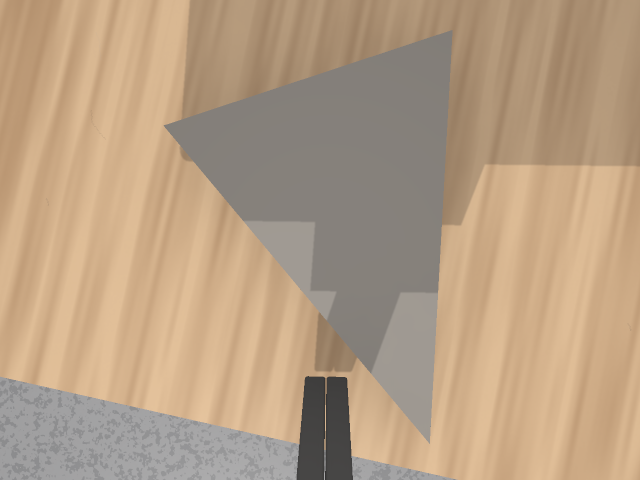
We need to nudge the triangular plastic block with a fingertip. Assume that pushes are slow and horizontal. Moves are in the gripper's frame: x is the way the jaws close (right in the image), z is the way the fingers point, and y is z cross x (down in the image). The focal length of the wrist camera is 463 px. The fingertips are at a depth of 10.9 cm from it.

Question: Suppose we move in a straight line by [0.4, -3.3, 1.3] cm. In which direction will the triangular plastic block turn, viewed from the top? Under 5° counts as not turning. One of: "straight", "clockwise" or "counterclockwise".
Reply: counterclockwise

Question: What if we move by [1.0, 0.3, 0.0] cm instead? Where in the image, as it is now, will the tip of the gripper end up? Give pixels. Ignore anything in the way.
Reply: [369, 410]

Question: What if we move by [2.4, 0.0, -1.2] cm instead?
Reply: [441, 438]

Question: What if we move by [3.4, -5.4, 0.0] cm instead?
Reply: [505, 168]

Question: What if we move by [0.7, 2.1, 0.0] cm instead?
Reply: [354, 469]
